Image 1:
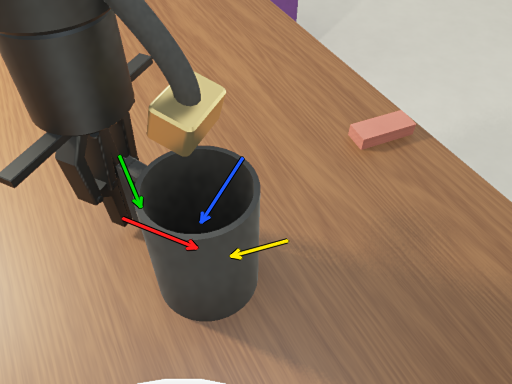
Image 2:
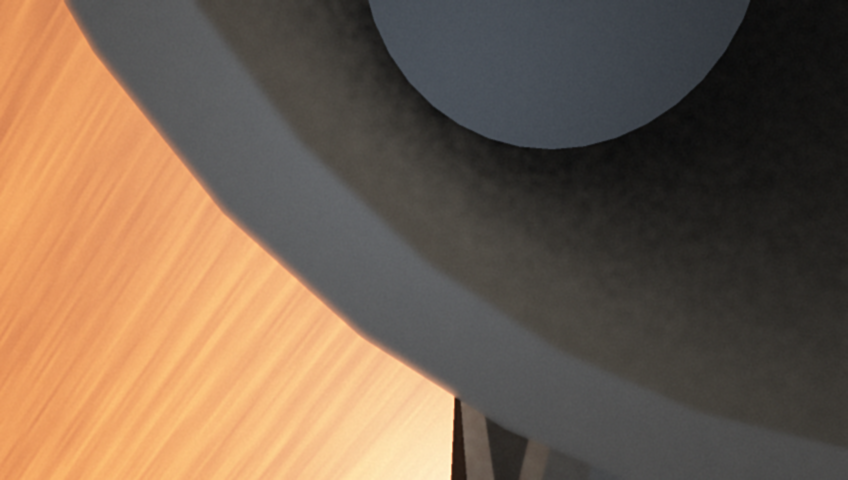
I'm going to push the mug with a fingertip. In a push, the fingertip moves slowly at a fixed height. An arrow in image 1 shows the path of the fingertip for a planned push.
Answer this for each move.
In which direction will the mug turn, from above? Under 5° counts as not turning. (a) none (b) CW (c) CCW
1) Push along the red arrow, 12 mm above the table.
b
